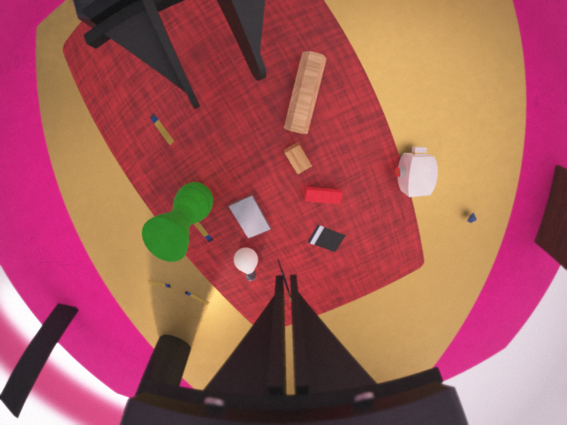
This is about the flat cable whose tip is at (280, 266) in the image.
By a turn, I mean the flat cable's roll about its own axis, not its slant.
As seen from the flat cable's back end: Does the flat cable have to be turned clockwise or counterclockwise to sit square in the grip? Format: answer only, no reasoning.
counterclockwise
